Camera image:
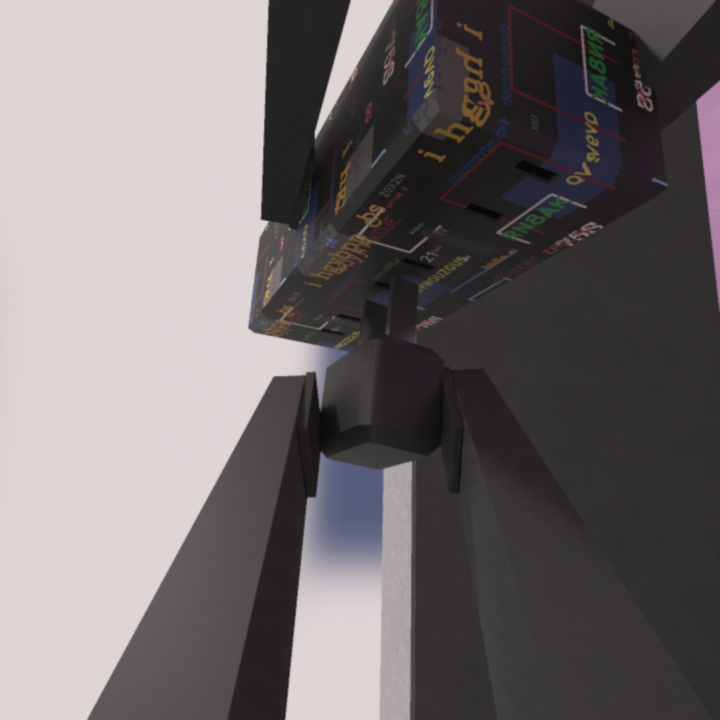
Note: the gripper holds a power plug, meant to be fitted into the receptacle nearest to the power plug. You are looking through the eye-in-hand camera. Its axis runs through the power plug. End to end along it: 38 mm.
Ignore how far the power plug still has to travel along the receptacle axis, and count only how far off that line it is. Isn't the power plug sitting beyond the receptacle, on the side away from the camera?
Yes
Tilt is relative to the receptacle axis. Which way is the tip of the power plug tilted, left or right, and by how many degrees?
Right, 2 degrees
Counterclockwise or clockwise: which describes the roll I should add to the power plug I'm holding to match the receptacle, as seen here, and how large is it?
Counterclockwise, 3°.
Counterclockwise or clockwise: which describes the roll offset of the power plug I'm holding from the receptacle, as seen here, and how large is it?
Clockwise, 3°.
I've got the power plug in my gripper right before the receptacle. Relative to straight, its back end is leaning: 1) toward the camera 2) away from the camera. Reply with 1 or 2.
1
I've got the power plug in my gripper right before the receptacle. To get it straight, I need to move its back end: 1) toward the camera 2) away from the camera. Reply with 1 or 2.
2
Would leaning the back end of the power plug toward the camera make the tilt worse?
Yes
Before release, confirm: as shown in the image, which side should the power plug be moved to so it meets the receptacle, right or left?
Right
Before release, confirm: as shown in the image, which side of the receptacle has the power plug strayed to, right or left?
Left
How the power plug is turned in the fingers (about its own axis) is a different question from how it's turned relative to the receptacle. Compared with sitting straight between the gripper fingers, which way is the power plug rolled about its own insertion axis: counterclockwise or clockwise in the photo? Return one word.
clockwise
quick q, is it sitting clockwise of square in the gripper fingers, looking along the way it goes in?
yes
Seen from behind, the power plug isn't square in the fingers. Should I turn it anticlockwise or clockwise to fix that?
anticlockwise
